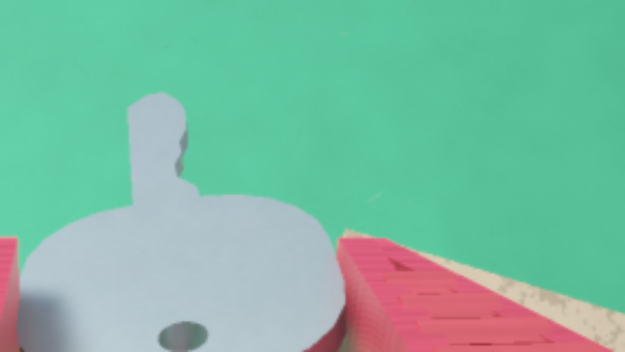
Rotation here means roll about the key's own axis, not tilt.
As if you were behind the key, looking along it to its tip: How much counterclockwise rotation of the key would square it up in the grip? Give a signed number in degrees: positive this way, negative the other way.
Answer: -9
